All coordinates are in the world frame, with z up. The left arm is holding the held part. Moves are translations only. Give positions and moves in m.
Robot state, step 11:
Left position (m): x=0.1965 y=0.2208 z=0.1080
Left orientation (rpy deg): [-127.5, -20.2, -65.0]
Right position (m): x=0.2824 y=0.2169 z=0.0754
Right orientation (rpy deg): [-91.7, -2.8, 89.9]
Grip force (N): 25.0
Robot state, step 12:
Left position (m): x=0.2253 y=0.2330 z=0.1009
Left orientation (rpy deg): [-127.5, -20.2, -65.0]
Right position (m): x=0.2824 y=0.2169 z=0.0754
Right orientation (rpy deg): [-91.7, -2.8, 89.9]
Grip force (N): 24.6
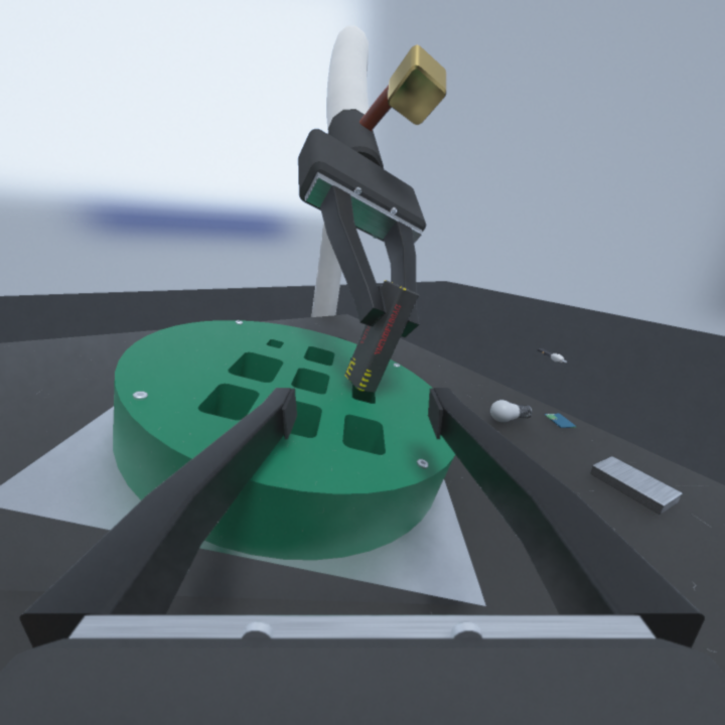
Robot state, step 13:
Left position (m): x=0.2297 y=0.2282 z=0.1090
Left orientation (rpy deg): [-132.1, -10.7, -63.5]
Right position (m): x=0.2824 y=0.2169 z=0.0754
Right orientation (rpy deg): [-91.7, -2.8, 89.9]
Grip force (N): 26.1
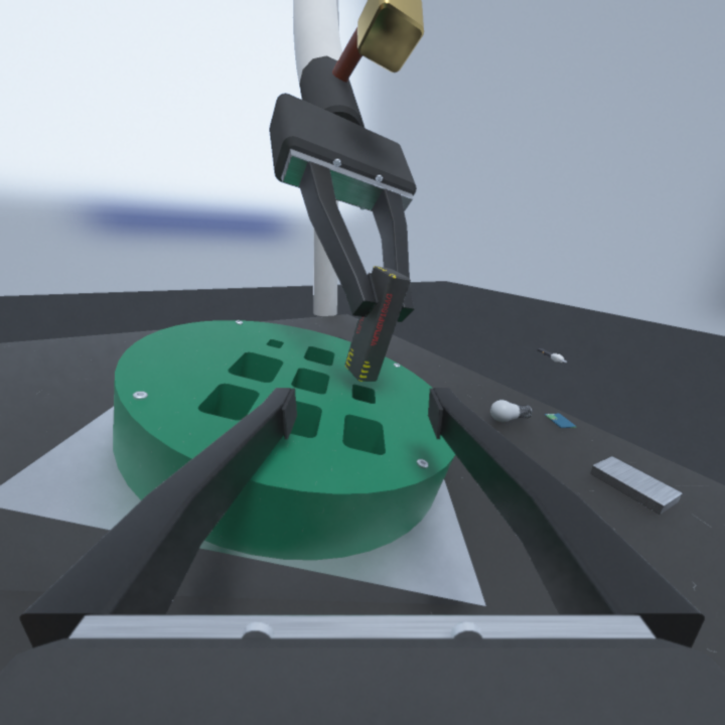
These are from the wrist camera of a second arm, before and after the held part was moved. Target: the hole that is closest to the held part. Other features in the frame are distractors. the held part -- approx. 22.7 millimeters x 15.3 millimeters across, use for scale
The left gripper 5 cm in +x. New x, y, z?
x=0.2797 y=0.2282 z=0.1090
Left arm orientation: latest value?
[-132.1, -10.7, -63.5]
